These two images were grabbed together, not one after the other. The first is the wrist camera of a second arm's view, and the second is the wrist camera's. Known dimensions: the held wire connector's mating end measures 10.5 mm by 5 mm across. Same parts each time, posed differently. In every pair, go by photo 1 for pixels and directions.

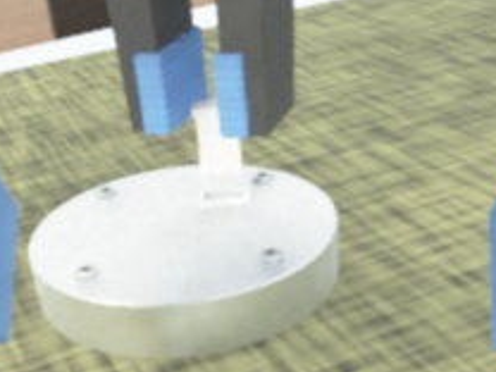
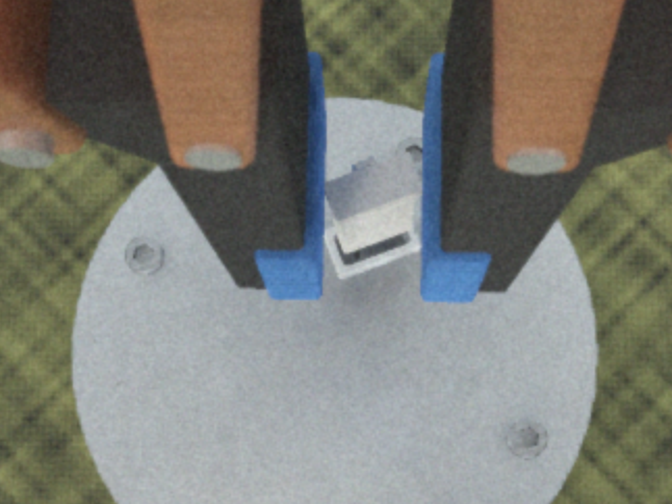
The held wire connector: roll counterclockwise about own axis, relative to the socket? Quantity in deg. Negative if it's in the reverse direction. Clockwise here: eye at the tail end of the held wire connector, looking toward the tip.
0
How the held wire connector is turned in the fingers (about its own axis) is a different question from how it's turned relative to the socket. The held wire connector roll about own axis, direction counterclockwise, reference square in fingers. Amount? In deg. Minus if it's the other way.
22
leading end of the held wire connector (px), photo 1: (222, 171)
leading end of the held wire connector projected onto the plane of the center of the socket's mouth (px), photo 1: (224, 194)
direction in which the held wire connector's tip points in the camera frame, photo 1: [0.10, 0.79, 0.61]

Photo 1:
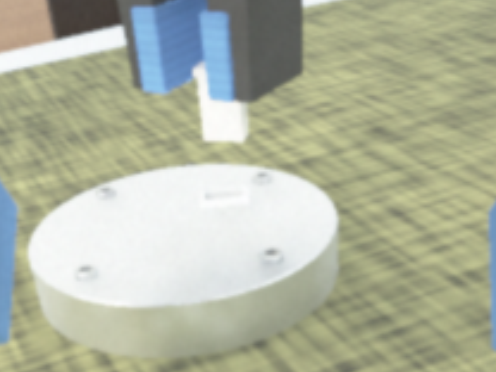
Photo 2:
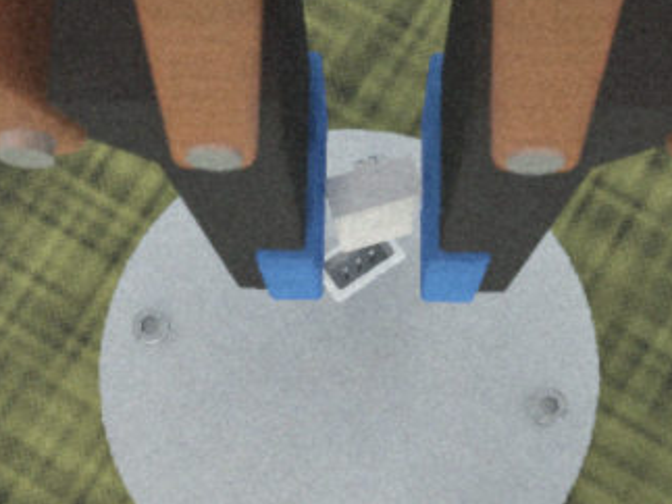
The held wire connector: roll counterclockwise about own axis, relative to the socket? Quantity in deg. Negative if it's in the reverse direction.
-18
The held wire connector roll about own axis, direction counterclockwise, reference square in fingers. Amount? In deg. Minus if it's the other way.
18
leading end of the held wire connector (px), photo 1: (226, 137)
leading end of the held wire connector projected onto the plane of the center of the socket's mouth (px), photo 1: (231, 195)
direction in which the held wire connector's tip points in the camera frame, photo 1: [0.09, 0.79, 0.60]

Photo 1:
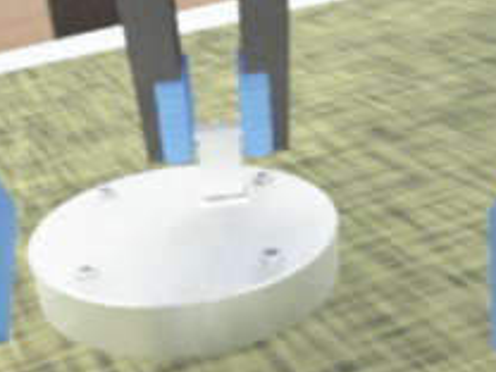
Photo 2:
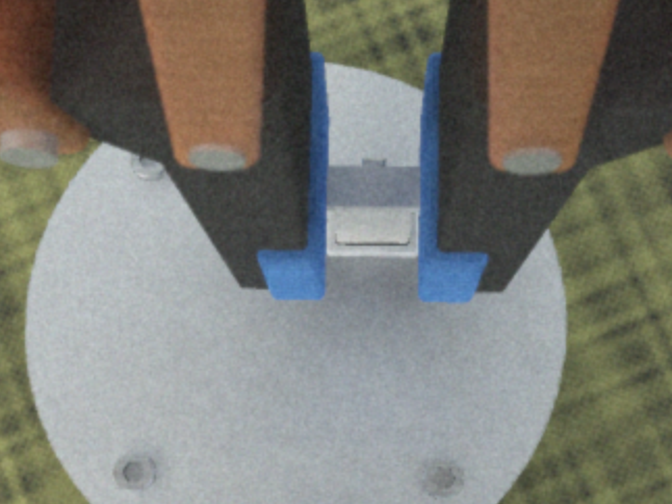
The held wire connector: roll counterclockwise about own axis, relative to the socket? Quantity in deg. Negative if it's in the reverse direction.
0
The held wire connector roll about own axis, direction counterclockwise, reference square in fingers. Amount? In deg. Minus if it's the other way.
0
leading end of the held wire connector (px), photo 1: (224, 192)
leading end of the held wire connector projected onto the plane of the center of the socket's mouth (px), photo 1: (224, 194)
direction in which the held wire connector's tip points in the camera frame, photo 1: [0.10, 0.79, 0.61]
